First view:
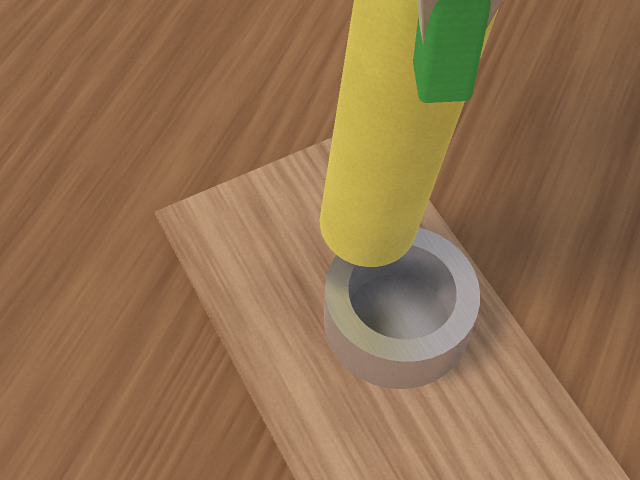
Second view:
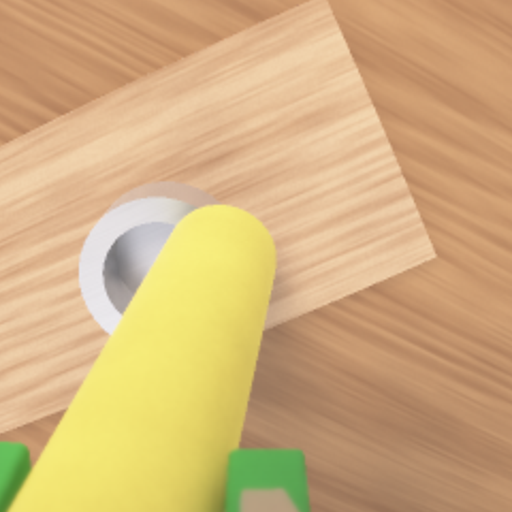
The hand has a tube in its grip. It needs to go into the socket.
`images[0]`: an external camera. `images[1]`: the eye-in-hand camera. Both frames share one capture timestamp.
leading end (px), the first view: (368, 223)
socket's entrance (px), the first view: (402, 290)
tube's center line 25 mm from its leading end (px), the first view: (382, 169)
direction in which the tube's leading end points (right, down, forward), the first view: [-0.07, 0.46, 0.89]
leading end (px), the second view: (221, 257)
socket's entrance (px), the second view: (159, 278)
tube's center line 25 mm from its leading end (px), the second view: (203, 304)
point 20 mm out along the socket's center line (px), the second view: (146, 309)
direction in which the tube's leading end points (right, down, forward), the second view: [0.08, -0.26, 0.96]
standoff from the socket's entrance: 8 mm
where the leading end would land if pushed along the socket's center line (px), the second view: (223, 247)
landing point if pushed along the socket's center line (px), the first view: (366, 240)
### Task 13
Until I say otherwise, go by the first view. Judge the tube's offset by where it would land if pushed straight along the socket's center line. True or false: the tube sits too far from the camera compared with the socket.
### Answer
True
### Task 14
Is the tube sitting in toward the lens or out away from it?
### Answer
out
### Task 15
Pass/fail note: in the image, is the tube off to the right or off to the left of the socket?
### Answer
Off to the left
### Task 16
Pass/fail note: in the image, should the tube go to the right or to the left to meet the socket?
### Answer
To the right
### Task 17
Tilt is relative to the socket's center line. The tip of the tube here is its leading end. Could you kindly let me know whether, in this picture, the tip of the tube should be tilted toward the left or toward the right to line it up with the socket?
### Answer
The tip should be tilted toward the right.
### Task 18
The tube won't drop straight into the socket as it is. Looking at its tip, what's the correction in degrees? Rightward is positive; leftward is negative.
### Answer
+4°
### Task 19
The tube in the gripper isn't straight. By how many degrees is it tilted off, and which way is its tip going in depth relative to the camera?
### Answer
4°, tip away from the camera
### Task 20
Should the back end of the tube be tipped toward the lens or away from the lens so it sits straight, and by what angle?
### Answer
Away from the lens, 4°
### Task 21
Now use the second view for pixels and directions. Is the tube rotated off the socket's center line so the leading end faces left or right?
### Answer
right
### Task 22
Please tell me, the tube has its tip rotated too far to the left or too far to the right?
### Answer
Too far to the right.
